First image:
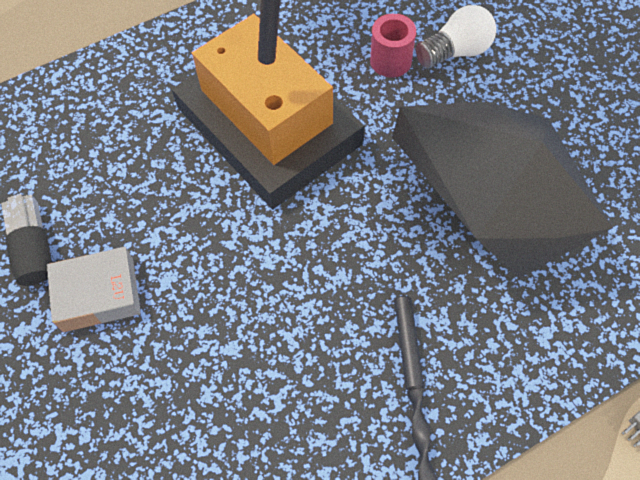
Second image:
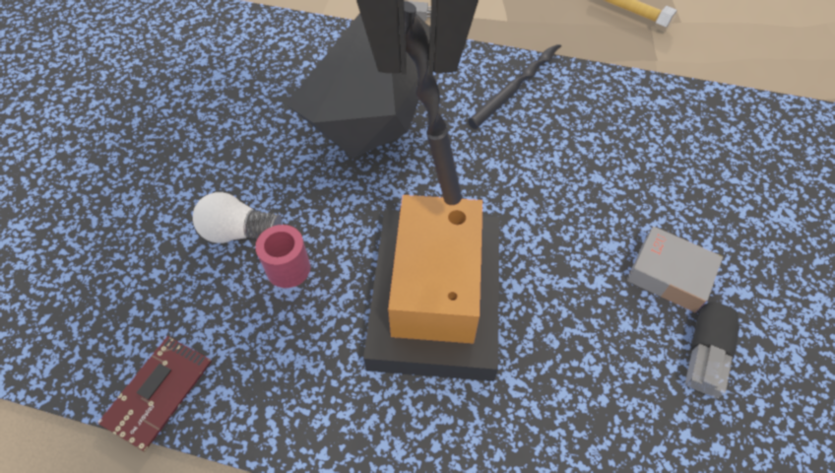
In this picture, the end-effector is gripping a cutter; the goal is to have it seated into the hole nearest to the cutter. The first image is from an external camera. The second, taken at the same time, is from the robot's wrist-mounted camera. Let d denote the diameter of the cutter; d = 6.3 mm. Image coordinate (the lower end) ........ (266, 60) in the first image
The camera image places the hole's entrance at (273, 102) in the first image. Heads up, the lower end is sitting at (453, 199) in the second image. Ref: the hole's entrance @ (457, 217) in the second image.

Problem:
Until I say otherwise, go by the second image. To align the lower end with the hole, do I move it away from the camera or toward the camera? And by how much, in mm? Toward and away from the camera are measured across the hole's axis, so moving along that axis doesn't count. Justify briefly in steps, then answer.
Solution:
The second image: lower end at (453, 199), hole at (457, 217)
The first image: lower end at (266, 60), hole at (273, 102)
Let g be the gap along the axis, d the offset away from the second image's camera, and s the offset to the right in the second image
s ≈ -2.0 mm
In the second image it looks 6.0 mm out along the axis: 0.58 g + 0.82 d + 0.01 s = 6.0
In the first image it looks 14.6 mm out along the axis: 0.61 g - 0.68 d - 0.41 s = 14.6
Solving: g = 17.2 mm, d = -4.8 mm
=> away, 4.8 mm
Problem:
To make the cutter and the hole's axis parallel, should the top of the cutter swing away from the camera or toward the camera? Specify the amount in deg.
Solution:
away, 1°
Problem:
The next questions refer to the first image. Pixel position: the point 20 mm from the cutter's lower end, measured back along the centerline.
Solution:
(269, 12)
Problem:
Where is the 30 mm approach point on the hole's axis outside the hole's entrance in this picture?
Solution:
(266, 45)
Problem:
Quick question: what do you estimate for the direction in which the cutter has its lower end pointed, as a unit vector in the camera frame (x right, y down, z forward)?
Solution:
[-0.12, 0.56, 0.82]
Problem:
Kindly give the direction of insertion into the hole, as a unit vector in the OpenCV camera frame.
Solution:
[0.02, 0.45, 0.90]
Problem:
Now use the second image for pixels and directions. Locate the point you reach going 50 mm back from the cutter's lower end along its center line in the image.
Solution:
(426, 87)
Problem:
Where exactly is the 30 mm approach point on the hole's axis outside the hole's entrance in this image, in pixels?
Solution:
(462, 163)
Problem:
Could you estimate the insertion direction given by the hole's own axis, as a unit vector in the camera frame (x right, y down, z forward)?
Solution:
[0.00, 0.55, 0.84]
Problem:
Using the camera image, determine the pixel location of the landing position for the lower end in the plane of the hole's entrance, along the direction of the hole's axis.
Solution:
(450, 227)
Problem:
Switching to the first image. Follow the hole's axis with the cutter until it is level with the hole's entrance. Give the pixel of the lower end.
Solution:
(270, 91)
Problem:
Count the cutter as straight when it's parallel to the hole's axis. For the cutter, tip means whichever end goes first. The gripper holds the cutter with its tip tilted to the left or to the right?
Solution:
The tip is tilted to the left.
